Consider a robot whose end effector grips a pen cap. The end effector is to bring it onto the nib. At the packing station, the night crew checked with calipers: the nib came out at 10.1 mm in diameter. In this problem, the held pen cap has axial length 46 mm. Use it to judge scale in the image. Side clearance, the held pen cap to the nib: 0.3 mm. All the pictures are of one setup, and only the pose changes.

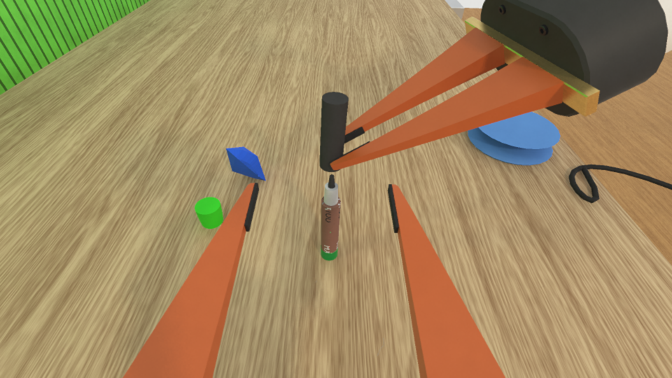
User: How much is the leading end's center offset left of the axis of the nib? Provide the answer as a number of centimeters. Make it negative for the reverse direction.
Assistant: 0.09
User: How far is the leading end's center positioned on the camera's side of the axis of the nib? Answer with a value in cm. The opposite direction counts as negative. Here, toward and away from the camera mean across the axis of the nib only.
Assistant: 0.52
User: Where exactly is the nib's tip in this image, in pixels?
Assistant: [331, 175]
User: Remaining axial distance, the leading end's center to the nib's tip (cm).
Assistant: 1.31 cm

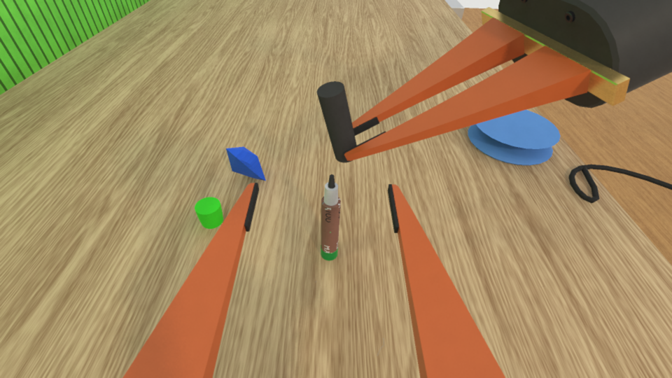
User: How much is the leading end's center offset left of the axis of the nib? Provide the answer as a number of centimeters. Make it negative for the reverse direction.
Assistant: -0.87
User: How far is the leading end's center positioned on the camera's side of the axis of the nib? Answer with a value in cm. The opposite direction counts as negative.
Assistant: 0.51
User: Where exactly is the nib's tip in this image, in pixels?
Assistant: [331, 175]
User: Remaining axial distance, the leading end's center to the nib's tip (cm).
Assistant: 2.19 cm

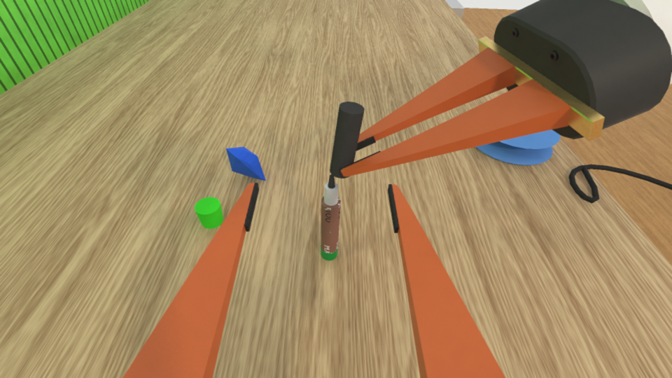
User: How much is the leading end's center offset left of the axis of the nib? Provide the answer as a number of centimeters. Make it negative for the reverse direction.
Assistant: -0.56
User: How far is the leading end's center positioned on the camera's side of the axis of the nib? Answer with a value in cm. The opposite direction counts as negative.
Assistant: 0.23
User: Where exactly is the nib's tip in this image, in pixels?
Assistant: [331, 175]
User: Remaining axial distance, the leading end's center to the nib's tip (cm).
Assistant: 0.59 cm

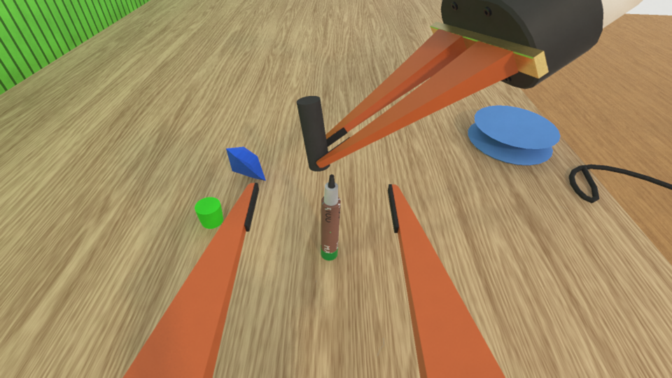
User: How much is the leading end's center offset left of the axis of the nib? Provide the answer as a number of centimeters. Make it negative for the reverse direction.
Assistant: 0.83
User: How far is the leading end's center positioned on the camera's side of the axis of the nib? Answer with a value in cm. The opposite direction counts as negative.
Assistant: -0.59
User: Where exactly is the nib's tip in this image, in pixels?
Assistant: [331, 175]
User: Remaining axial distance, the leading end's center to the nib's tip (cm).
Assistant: 0.34 cm

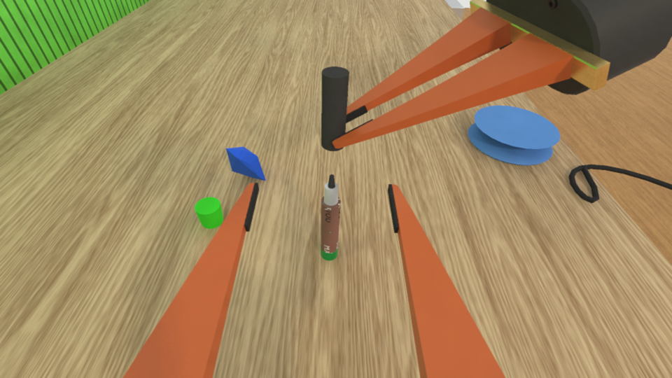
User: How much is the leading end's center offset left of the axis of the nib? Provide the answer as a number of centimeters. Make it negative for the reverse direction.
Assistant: 0.00
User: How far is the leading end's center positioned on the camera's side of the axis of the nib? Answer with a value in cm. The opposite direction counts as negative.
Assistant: 0.00
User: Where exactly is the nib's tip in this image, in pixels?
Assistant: [331, 175]
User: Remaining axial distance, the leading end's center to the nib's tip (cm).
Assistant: 2.51 cm

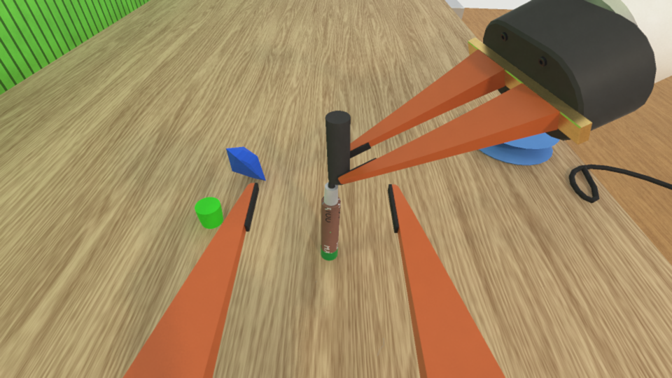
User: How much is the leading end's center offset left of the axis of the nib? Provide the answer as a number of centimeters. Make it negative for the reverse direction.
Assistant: -0.47
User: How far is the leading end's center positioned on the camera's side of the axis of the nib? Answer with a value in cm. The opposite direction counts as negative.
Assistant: 0.26
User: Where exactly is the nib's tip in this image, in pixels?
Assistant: [331, 175]
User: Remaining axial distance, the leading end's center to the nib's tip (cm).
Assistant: 0.05 cm

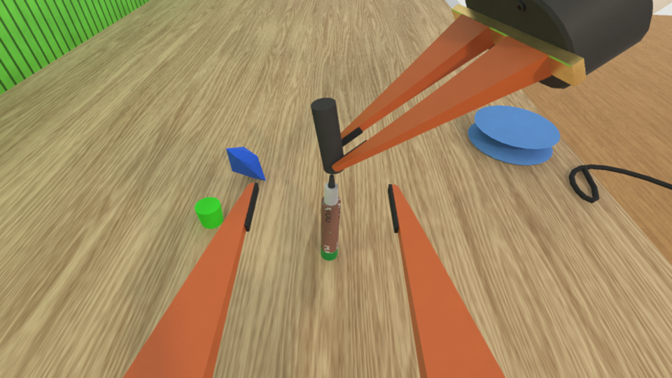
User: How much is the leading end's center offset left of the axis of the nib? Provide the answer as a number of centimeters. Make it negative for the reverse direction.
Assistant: -0.15
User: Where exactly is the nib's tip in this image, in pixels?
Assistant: [331, 175]
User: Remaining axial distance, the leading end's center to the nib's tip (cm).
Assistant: 0.72 cm

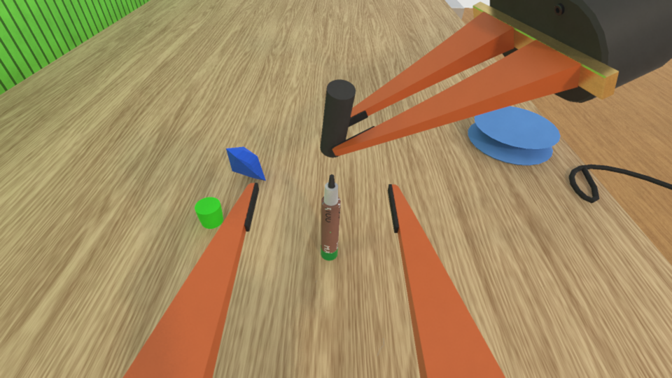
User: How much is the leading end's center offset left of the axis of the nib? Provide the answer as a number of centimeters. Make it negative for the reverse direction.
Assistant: 0.06
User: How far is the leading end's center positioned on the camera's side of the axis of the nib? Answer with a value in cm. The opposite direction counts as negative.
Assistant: 0.43
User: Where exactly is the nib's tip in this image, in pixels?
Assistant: [331, 175]
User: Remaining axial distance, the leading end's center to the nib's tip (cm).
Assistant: 2.53 cm
